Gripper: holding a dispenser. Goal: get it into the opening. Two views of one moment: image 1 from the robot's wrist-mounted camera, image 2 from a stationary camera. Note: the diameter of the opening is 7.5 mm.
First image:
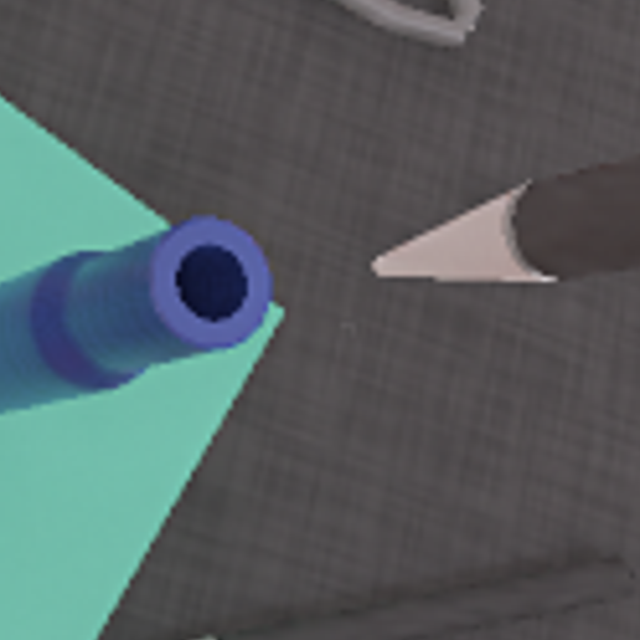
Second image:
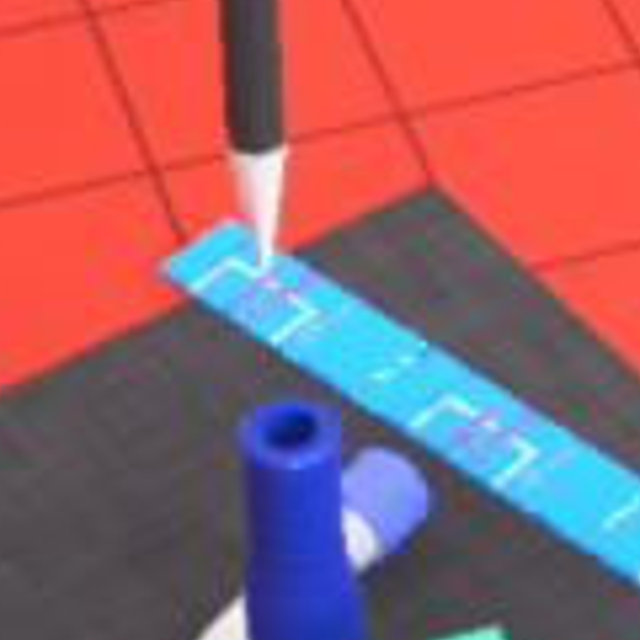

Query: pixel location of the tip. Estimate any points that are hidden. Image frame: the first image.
(380, 266)

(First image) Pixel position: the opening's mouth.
(212, 282)

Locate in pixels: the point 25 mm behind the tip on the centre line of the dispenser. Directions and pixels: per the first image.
(578, 224)

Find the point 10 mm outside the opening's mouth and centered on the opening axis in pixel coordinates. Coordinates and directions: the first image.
(257, 268)

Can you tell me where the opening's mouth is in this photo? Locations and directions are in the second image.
(289, 428)

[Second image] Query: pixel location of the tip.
(263, 266)

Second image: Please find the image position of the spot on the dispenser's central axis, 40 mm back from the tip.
(249, 26)

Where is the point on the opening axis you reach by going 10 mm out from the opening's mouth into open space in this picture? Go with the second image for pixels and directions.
(285, 374)

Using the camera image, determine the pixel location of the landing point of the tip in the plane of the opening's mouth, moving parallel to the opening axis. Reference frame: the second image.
(277, 443)

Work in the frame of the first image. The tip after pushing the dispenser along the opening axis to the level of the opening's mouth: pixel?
(216, 313)

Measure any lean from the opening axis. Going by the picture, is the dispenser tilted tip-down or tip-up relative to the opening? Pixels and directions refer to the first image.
tip-up

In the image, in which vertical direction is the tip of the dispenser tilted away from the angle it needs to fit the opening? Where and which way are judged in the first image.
Up

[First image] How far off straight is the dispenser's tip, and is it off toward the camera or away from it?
1.8°, toward the camera

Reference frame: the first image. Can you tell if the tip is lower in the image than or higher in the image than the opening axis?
Lower

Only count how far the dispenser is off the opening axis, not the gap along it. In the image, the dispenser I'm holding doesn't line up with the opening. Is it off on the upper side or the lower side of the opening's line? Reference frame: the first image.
lower

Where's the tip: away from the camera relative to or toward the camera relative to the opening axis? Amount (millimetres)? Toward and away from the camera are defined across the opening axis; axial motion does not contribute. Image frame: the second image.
Toward, 2 mm

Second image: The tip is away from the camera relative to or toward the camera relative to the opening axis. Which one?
Toward
